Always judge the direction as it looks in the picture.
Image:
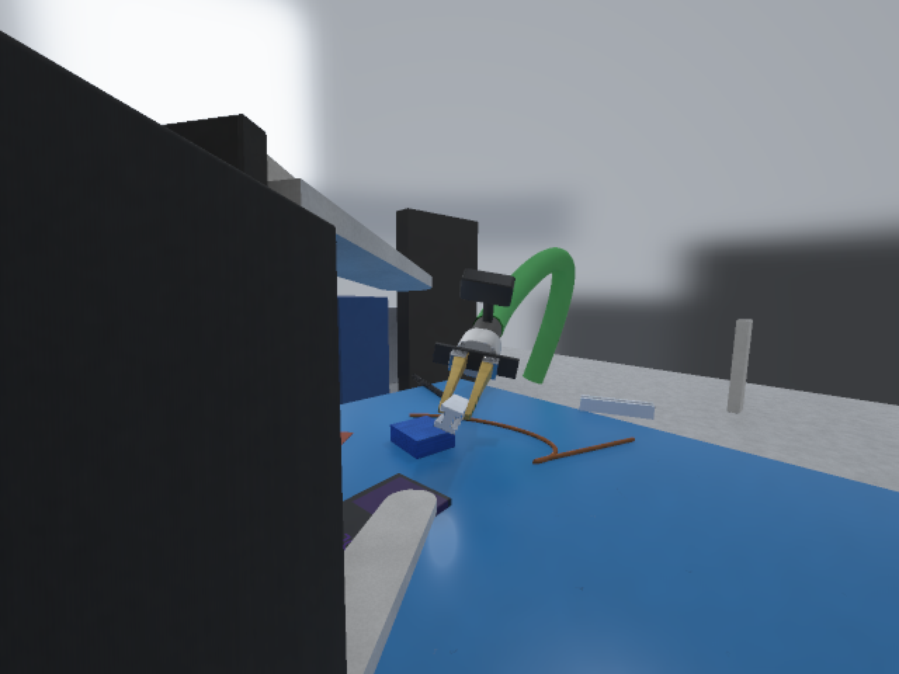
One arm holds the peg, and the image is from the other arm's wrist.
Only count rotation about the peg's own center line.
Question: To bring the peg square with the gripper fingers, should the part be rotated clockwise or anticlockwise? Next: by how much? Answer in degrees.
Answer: anticlockwise, 10°
